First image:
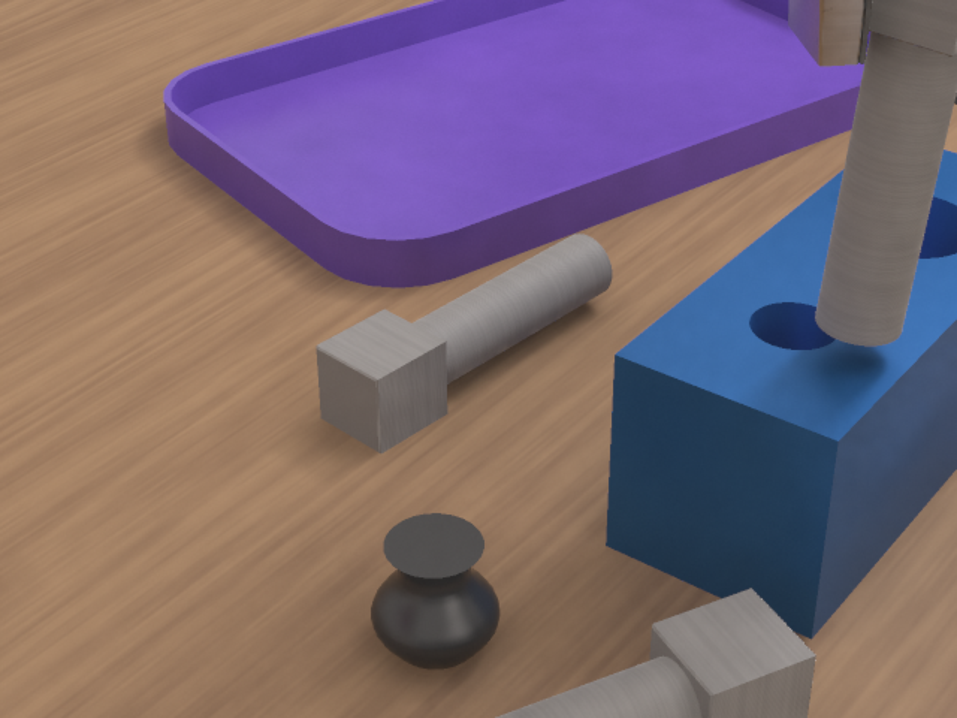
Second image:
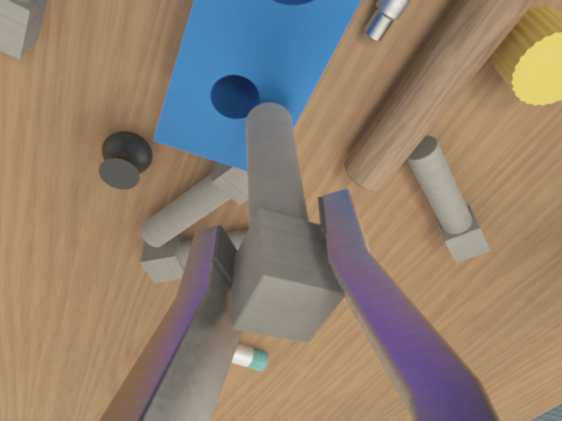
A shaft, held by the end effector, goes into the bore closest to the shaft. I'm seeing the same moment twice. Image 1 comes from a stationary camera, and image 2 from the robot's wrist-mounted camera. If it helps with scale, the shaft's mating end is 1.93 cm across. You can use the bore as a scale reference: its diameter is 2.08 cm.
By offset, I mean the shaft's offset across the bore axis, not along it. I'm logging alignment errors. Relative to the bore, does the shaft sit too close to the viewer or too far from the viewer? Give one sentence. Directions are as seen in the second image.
It sits too far from the viewer.
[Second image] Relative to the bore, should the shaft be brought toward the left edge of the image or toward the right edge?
It should be brought toward the left edge.
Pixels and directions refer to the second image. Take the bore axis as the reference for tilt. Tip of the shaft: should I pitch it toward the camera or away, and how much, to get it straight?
Toward, 2°
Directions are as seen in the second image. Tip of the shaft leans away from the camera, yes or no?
Yes
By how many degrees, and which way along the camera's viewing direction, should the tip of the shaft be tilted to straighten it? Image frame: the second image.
2° toward the camera
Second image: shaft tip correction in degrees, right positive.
3
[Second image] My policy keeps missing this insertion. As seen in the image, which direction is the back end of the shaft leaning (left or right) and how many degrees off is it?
Right, 3 degrees
